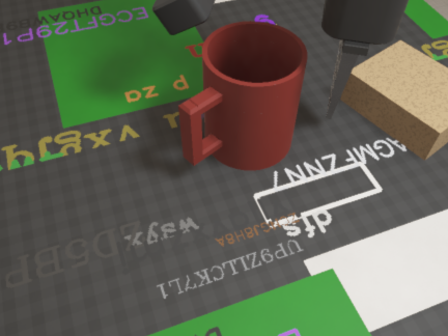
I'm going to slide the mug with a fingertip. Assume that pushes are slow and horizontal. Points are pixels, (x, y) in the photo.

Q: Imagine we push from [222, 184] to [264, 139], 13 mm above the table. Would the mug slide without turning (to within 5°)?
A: No
